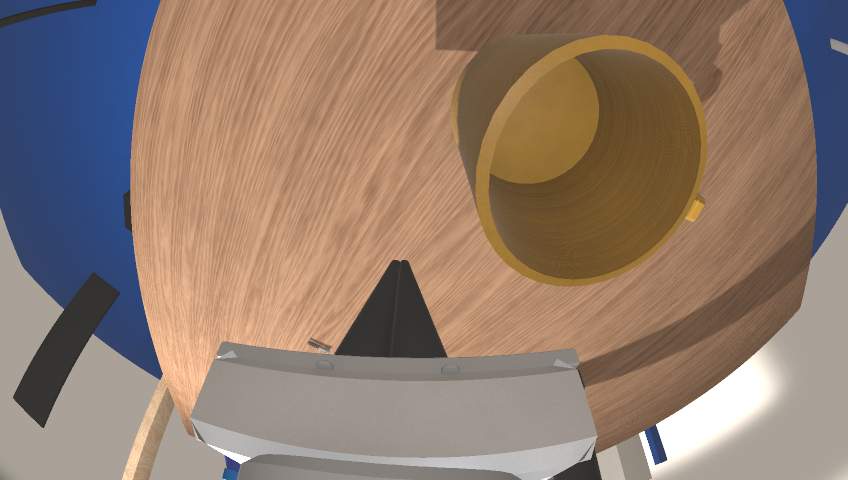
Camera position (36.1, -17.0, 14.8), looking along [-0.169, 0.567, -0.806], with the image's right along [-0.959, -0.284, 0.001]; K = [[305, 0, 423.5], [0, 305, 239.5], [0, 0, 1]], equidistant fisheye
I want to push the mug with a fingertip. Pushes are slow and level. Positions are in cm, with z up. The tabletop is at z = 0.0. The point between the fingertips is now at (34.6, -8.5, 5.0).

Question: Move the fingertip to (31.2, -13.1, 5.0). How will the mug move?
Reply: It slides along with almost no turn.

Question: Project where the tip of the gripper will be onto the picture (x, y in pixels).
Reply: (520, 195)

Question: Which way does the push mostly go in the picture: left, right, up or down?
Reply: right

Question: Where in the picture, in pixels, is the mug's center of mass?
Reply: (567, 137)

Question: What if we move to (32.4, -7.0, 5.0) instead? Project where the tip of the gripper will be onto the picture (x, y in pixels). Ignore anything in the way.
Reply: (439, 299)

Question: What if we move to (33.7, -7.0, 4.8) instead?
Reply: (412, 289)

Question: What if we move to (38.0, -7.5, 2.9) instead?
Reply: (333, 238)
